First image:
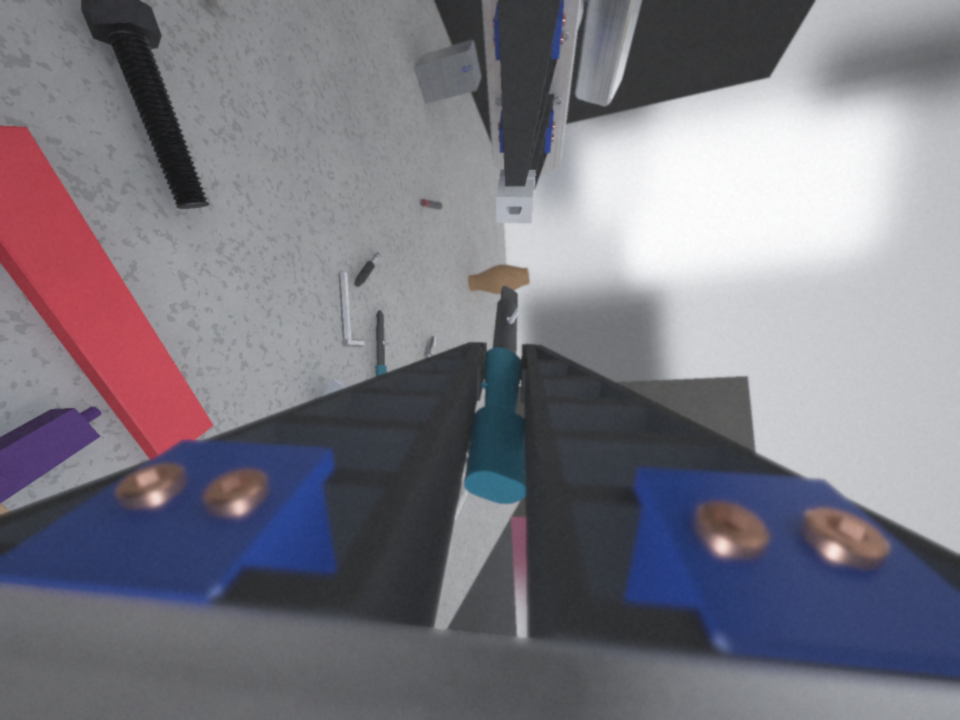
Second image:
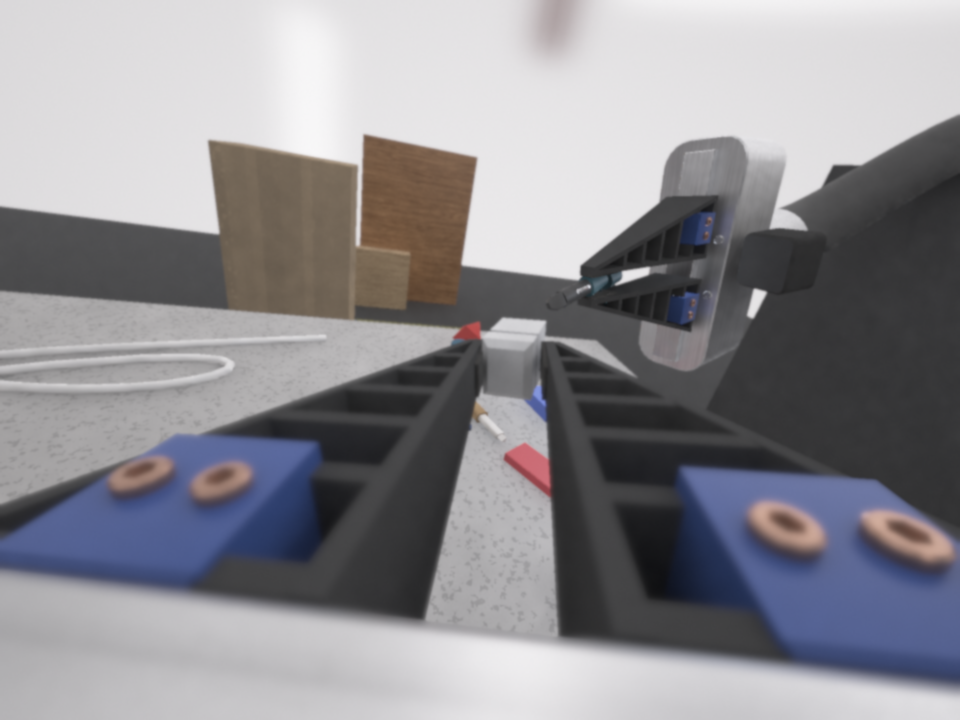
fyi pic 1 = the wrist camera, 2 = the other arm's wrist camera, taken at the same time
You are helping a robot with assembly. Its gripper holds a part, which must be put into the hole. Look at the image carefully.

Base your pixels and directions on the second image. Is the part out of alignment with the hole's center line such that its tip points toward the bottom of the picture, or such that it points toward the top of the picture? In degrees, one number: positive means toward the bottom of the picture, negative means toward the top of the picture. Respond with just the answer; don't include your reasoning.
3
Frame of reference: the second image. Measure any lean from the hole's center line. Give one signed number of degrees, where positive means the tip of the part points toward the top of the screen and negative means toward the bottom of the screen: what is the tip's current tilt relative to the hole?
-3
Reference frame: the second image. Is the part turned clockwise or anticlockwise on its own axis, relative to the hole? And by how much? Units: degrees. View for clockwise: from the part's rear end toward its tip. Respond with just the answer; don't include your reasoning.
clockwise, 28°
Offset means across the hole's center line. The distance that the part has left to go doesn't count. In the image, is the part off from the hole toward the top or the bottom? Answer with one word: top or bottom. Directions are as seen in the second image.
top
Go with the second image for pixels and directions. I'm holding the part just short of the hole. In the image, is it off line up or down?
up
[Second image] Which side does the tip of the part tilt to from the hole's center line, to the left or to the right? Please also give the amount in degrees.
left, 18°
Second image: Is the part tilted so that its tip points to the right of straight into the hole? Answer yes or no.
no
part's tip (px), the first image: (508,289)
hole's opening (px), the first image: (514,210)
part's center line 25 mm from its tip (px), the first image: (506,324)
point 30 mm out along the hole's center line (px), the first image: (508,254)
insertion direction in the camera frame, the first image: [0.13, -0.84, 0.53]
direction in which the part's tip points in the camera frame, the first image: [0.09, -0.62, 0.78]
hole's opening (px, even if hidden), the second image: (523,344)
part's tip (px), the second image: (548,306)
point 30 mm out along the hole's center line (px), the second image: (538,322)
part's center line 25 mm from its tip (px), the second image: (571,294)
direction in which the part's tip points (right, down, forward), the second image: [-0.59, 0.34, -0.74]
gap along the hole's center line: 51 mm
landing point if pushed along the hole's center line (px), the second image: (526,339)
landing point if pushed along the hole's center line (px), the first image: (518,209)
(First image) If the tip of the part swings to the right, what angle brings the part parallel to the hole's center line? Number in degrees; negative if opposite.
1
